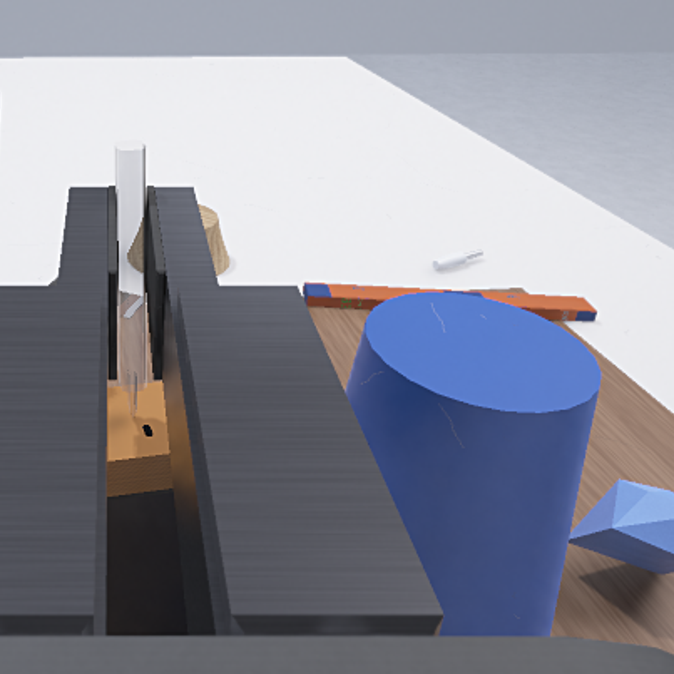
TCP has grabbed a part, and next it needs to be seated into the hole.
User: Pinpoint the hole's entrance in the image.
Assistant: (147, 430)
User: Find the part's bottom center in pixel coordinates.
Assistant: (132, 415)
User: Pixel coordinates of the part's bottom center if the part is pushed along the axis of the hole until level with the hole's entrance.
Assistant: (132, 418)
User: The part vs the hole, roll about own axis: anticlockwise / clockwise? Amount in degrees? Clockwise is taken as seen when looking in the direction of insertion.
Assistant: Can't tell exactly from this view: probably between 10.0 deg clockwise and 25.0 deg anticlockwise. I'd look again from closer, or from another side.
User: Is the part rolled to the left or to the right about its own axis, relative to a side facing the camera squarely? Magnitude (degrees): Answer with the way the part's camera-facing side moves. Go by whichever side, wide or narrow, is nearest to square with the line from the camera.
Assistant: Unclear from this view: probably between 11.0 deg left and 23.0 deg right. A closer look or another angle would help.
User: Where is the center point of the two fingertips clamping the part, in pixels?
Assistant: (130, 232)
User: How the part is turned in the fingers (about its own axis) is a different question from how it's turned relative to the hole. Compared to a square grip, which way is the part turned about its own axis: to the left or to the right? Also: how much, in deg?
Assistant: Hard to tell from this view: probably between 20.0 deg left and 15.0 deg right. I'd look again from closer, or from another side.
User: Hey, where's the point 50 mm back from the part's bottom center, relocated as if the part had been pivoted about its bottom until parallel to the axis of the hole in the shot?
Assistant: (139, 223)
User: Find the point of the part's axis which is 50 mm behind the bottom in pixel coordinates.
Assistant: (130, 222)
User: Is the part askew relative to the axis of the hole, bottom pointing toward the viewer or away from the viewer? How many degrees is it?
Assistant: Toward, 0.4 deg
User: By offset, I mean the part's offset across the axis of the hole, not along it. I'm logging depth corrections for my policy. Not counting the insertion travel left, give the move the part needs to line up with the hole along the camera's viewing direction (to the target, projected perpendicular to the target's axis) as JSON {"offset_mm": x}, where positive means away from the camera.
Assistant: {"offset_mm": -4.1}
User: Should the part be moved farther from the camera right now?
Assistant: No
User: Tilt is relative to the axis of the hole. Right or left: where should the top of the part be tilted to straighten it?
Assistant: right
